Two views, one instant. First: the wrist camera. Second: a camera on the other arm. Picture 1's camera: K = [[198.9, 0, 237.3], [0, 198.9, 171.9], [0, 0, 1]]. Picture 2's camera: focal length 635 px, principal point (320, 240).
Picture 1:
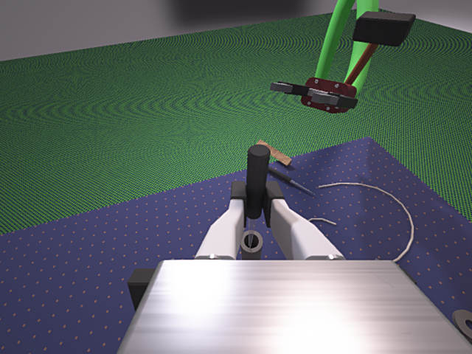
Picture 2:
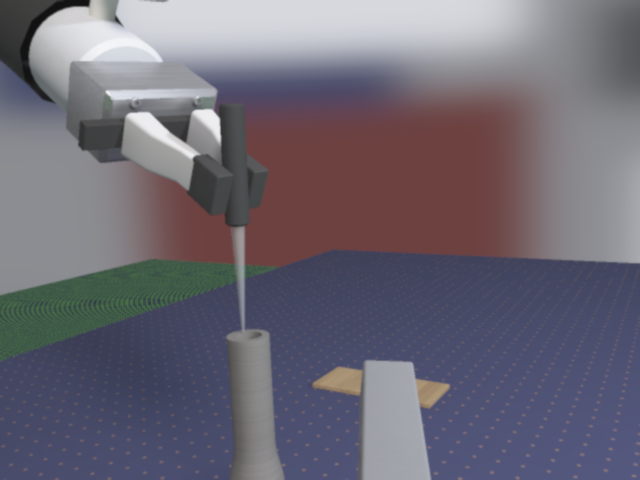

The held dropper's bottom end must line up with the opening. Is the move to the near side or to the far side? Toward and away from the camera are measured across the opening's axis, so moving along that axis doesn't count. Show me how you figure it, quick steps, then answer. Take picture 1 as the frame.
Picture 1: tip at (249, 247), opening at (251, 240)
Picture 2: tip at (243, 332), opening at (247, 335)
Let g be the gap along the axis, d the offset away from picture 1's camera, and s the offset to the right in picture 1
s ≈ -1.2 mm
In picture 1 it looks -5.3 mm out along the axis: 0.36 g + 0.93 d + 0.01 s = -5.3
In picture 2 it looks 1.7 mm out along the axis: 0.96 g - 0.23 d - 0.15 s = 1.7
Solving: g = 0.2 mm, d = -5.8 mm
=> far side
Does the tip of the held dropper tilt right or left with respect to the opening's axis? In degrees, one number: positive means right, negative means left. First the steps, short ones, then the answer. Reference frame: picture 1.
Tip at (249, 247)
50 mm back along its center line: (253, 213)
If it were straight, that would be at (249, 219)
The difference has a component of 3.3 px right
At about 1.53 px/mm, that's 3.3 / 1.53 = 2.2 mm
Its upper end leans asin(2.2 / 50) = 3° that way, so its tip points left
=> -3
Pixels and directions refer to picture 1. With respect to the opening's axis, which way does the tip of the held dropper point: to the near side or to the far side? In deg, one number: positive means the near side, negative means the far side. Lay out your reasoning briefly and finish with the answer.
If it were straight, the held dropper would be seen about 20° from end-on
It's seen about 25° from end-on
Its upper end leans 25 - 20 = 5° to the far side, so its tip points to the near side
=> 5
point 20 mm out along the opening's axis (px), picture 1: (251, 231)
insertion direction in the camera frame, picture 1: [0.05, 0.65, 0.76]
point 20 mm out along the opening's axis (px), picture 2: (245, 292)
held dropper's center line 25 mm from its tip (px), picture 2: (240, 280)
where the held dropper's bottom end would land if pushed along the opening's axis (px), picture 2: (243, 332)
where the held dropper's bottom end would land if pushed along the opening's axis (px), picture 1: (249, 247)
